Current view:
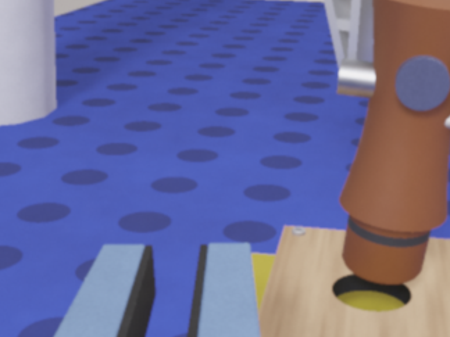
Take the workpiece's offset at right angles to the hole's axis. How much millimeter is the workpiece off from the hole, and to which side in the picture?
1.9 mm to the right
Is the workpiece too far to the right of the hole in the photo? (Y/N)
Y
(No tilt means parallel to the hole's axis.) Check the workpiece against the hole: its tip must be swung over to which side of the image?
Right
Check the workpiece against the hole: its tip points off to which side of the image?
Left
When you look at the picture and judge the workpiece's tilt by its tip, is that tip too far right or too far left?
The tip is too far left.
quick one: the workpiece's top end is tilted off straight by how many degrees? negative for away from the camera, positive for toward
+3°
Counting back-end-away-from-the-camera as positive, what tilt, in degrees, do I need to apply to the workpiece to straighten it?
3 degrees
